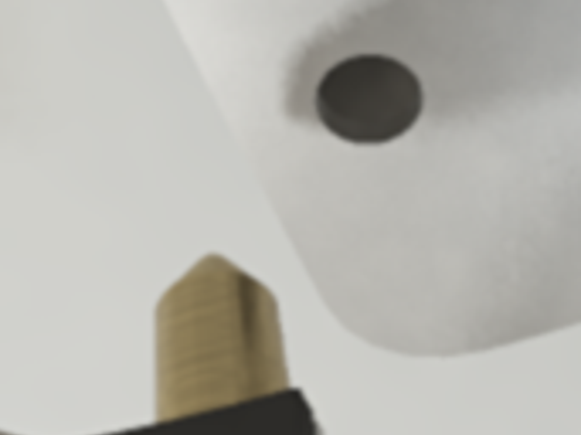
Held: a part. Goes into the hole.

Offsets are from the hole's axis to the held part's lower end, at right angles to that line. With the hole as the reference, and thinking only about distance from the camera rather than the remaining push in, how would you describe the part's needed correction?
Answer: Closer to the camera
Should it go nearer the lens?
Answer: Yes
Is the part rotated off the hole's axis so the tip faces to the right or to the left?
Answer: left
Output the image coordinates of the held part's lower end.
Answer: (213, 264)
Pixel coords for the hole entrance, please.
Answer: (369, 101)
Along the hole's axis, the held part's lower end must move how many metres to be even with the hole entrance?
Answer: 0.0195 m
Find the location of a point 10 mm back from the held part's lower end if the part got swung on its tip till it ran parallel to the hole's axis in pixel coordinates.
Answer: (200, 327)
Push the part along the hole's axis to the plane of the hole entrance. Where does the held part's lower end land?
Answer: (233, 165)
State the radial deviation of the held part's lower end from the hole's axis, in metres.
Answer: 0.0207
